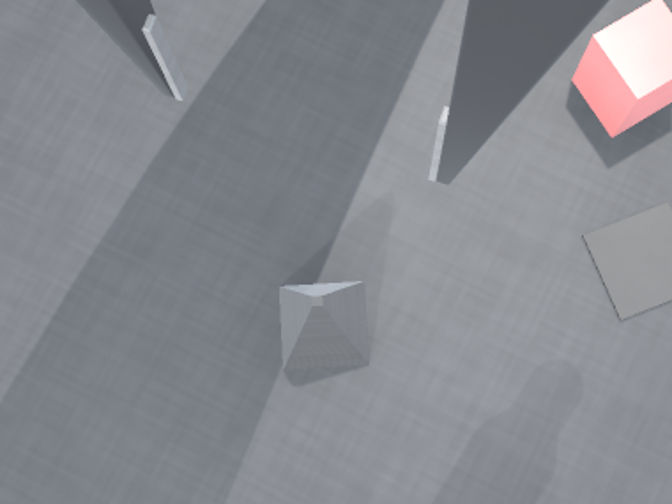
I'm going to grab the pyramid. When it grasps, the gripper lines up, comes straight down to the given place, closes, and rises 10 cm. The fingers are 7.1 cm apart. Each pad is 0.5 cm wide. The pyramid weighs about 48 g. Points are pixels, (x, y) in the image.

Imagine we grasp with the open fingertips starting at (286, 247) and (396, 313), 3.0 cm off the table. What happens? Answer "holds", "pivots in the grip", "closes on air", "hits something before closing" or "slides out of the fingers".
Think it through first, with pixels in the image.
Way in: clear.
Between the pads: nothing. They close 0.2 cm to the side of it.
Answer: closes on air
